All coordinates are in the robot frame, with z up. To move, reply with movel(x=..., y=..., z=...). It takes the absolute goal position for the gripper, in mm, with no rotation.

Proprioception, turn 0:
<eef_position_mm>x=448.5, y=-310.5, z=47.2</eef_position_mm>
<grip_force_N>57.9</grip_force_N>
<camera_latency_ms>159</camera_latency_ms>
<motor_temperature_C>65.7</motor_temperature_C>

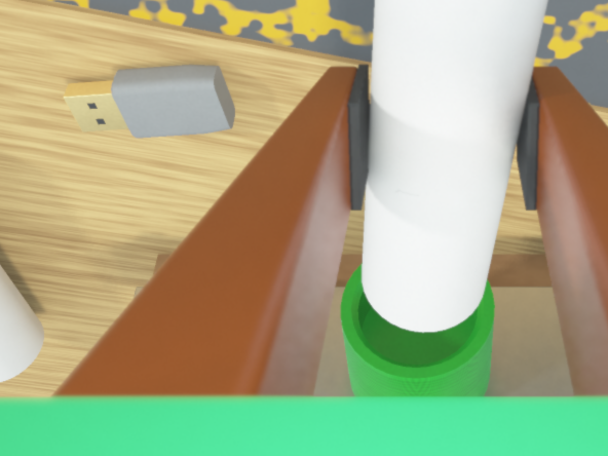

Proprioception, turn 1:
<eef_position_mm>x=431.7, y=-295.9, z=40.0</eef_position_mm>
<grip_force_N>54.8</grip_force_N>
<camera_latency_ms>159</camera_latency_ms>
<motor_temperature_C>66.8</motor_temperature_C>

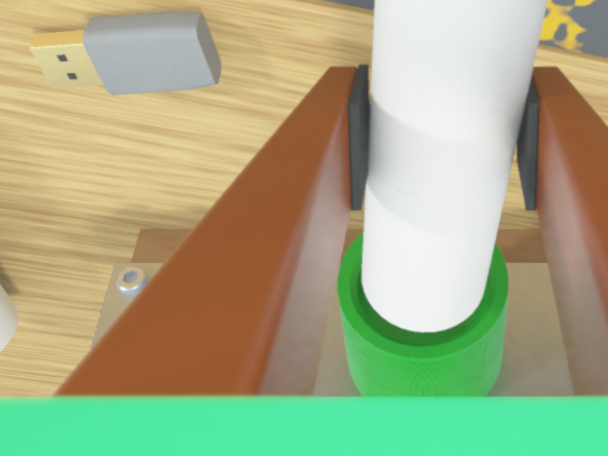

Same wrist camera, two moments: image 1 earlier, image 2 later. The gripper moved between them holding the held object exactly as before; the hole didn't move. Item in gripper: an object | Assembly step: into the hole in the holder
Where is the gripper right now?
x=431.7, y=-295.9, z=40.0

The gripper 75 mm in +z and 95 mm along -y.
movel(x=431.7, y=-390.9, z=115.0)

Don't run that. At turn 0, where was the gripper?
x=448.5, y=-310.5, z=47.2
